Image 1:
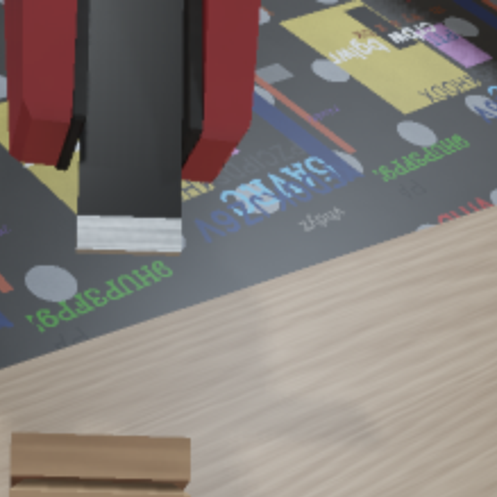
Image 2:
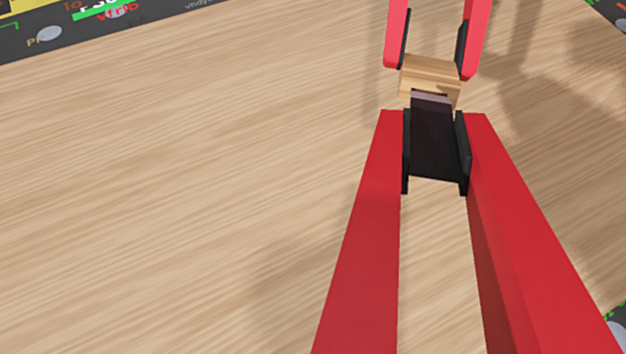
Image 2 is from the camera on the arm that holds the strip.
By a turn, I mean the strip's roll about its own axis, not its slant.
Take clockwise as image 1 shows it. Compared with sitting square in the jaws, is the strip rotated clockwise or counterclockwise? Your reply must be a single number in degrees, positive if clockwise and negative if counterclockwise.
-8
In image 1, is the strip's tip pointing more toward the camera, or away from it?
toward
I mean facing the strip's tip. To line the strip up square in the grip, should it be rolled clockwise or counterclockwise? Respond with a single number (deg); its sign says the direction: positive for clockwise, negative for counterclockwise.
8
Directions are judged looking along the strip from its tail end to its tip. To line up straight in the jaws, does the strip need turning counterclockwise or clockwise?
counterclockwise
